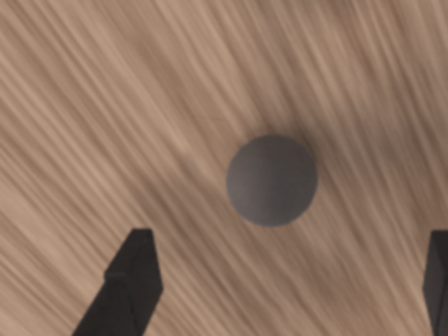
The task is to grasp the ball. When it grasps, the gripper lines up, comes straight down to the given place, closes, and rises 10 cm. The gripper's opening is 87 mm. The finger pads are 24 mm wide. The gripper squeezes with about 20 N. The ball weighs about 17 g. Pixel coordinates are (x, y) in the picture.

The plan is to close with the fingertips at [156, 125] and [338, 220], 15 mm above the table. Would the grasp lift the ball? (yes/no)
yes
